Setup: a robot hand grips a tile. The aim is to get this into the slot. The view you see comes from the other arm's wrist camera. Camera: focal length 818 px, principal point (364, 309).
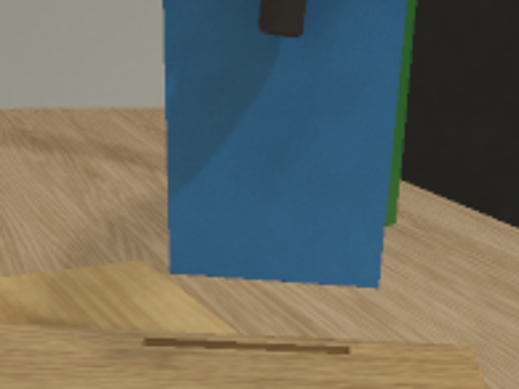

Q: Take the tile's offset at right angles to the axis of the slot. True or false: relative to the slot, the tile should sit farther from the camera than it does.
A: False

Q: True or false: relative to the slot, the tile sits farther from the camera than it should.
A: True

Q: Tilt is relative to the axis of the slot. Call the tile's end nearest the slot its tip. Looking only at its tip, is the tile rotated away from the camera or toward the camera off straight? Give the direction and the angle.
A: Away from the camera, 5°

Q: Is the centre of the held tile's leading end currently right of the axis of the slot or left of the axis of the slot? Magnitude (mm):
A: 8.3 mm right

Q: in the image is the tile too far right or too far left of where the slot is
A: too far right
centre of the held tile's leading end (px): (275, 277)
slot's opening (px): (247, 346)
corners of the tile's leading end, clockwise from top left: (173, 266), (378, 281), (379, 288), (169, 274)
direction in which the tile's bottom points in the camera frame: [-0.08, 0.90, 0.43]
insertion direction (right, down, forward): [-0.07, 0.93, 0.36]
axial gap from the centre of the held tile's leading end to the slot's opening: 22.2 mm
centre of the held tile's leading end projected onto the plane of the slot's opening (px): (273, 342)
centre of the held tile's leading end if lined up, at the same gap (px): (248, 280)
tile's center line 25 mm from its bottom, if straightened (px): (278, 199)
